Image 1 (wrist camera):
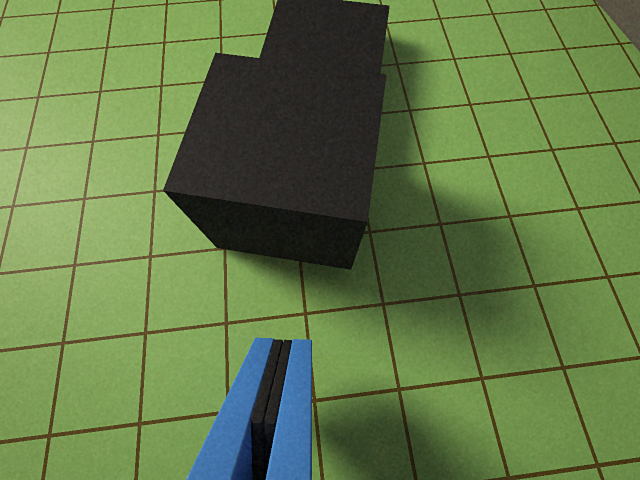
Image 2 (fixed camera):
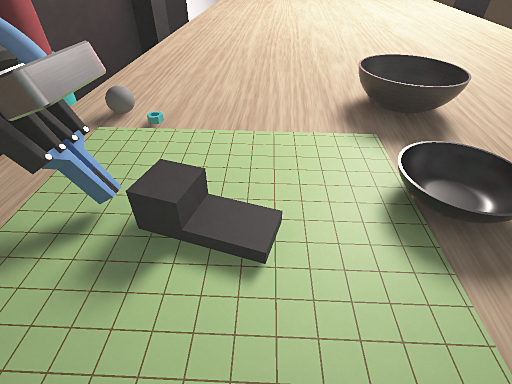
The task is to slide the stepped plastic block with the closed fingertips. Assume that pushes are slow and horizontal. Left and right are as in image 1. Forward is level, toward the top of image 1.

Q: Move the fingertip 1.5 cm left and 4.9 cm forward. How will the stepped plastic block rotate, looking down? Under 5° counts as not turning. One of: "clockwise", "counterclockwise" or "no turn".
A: clockwise
